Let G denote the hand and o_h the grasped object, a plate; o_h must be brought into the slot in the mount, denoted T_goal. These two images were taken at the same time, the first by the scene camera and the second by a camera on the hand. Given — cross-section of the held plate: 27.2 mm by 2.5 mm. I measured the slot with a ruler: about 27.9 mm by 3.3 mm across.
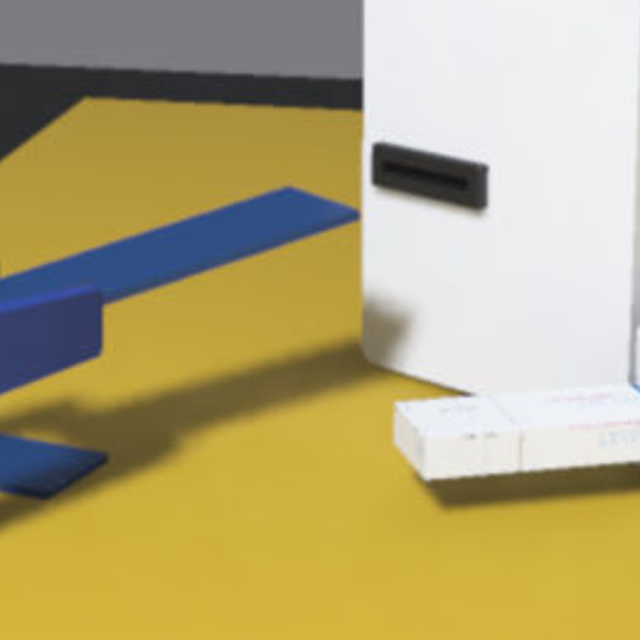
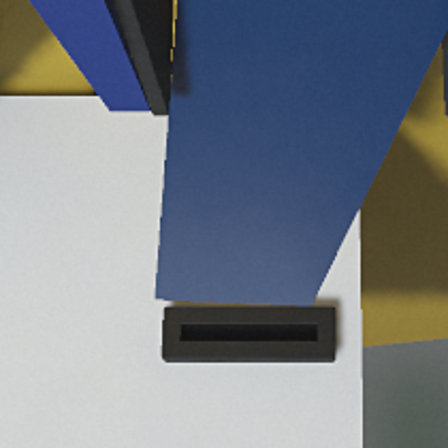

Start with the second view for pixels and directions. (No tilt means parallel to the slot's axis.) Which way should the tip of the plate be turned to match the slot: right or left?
Right

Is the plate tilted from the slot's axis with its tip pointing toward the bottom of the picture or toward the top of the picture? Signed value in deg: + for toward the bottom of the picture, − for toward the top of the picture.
+6

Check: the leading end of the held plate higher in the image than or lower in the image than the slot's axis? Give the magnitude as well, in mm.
0.5 mm lower

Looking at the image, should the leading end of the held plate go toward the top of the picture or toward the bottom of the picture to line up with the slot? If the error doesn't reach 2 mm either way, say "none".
none
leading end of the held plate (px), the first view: (324, 202)
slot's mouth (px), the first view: (423, 176)
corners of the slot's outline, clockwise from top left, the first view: (381, 160), (467, 179), (467, 193), (381, 173)
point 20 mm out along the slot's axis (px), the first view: (368, 191)
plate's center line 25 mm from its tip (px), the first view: (239, 230)
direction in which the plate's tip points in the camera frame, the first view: [0.80, -0.26, 0.54]
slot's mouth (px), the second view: (249, 332)
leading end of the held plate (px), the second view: (233, 296)
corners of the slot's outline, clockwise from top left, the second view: (181, 324), (317, 324), (317, 340), (180, 340)
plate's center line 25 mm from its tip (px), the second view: (248, 244)
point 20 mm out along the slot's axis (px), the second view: (243, 312)
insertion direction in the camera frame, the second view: [0.00, 0.31, 0.95]
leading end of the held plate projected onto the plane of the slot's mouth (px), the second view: (245, 334)
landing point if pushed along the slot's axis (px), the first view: (426, 175)
